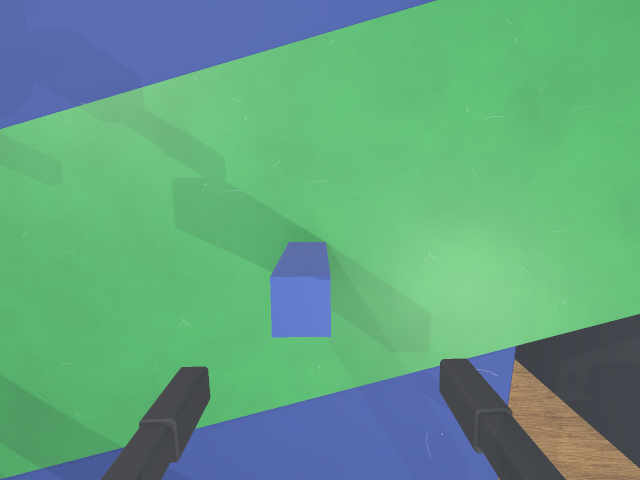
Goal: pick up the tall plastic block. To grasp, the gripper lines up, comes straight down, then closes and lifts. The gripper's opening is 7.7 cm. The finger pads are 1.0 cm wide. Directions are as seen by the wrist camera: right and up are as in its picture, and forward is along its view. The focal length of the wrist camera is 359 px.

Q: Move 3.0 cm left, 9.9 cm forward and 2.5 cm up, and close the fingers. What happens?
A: It's held firmly, and lifts cleanly.

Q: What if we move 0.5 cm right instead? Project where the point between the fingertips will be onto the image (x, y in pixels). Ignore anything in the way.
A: (338, 379)

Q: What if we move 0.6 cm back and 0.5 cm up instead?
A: (324, 373)

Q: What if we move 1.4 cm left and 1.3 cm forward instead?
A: (285, 366)

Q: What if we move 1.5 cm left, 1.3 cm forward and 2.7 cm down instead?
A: (282, 437)
